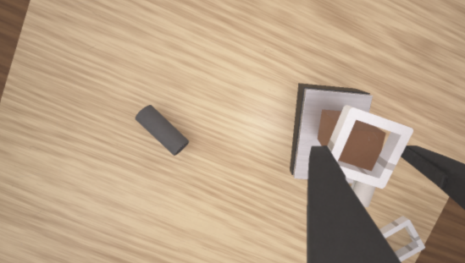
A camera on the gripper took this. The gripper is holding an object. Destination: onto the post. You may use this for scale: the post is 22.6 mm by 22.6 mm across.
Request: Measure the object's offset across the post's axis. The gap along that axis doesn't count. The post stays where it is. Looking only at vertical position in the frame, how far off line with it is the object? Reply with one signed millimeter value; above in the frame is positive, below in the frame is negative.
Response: +5.0 mm
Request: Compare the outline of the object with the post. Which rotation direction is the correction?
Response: Counterclockwise
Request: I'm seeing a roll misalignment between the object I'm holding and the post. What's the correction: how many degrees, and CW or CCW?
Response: 13° CCW
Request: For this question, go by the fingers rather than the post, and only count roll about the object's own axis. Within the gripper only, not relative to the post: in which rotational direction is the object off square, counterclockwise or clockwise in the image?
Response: Clockwise
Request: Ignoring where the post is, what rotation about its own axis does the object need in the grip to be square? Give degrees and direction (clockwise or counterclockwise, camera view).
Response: 19° counterclockwise
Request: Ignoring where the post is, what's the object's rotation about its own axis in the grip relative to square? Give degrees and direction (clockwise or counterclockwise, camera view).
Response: 19° clockwise
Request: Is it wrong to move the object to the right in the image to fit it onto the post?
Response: No
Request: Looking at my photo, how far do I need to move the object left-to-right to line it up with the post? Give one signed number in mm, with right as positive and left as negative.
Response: +1.5 mm
